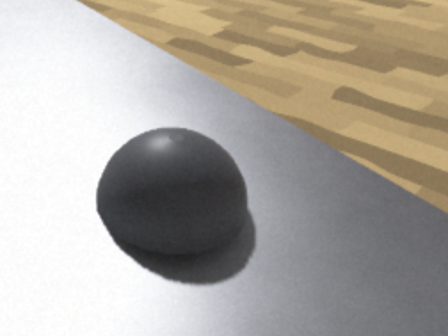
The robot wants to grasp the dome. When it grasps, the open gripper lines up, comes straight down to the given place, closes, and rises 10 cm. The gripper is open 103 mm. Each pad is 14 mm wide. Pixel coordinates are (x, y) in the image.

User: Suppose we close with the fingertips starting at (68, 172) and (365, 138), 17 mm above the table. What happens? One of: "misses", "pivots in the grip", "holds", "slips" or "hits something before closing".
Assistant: slips
